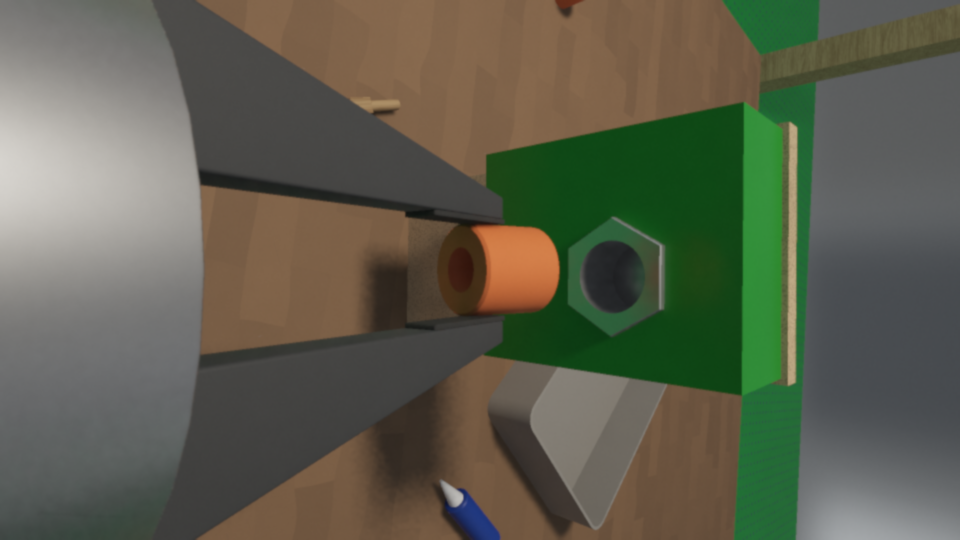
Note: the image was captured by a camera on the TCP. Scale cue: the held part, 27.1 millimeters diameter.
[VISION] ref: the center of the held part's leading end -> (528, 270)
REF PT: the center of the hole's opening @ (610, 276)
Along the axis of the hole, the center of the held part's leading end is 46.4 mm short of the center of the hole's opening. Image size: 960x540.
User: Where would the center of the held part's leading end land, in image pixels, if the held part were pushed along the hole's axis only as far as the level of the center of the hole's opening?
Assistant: (605, 272)
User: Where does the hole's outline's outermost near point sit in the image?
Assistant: (644, 277)
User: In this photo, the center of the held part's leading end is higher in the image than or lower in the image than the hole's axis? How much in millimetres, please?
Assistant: 1.7 mm higher
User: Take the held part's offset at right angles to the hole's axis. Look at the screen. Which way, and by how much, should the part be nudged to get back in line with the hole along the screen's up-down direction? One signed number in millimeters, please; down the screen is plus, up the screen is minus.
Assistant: +1.7 mm
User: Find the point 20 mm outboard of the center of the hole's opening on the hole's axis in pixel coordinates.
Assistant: (581, 276)
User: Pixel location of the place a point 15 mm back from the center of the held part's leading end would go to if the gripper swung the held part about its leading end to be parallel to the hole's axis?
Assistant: (497, 269)
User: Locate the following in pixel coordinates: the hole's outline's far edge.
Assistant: (579, 276)
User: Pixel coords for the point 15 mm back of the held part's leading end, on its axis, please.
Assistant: (491, 270)
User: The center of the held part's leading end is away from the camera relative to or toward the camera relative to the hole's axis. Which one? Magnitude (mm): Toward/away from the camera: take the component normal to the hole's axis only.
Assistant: 2.5 mm away
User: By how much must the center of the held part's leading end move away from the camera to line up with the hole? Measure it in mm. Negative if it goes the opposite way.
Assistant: -2.5
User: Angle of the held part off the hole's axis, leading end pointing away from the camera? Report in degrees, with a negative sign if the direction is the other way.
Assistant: -9.2
